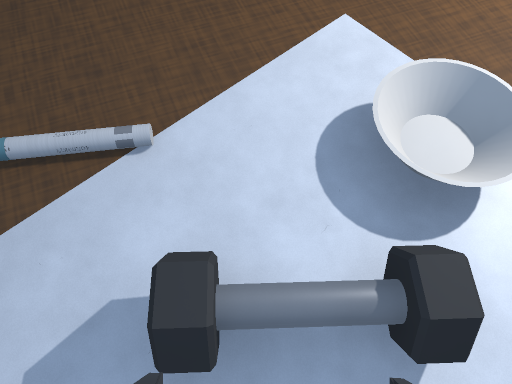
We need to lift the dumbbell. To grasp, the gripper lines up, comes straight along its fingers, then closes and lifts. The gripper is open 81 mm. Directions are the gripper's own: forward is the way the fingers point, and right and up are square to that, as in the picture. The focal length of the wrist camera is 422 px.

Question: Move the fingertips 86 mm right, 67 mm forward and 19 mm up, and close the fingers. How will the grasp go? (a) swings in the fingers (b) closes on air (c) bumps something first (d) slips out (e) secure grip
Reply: d

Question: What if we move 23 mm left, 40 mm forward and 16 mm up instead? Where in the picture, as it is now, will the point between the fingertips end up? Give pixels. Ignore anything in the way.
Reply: (222, 296)

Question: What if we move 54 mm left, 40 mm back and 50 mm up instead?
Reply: (77, 273)
